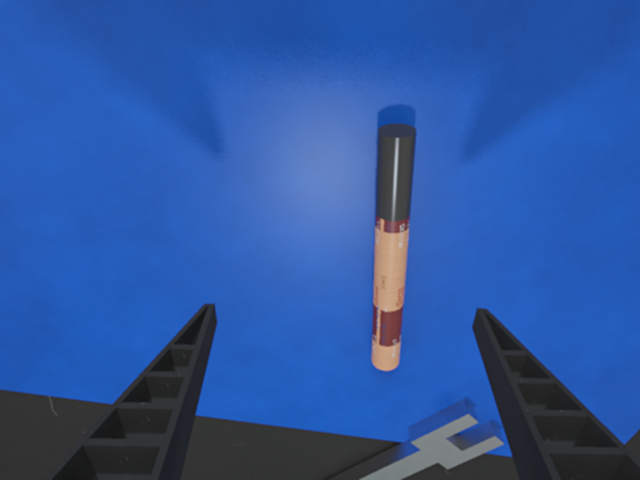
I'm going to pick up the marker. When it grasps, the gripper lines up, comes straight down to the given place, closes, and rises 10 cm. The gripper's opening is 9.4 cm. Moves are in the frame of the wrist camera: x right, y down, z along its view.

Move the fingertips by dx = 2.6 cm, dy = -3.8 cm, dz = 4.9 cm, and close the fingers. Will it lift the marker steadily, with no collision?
Yes.

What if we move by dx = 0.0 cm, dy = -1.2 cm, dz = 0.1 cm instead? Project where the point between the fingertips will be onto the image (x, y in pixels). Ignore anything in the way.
(345, 282)

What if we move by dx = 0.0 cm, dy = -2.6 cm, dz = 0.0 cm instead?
(345, 242)
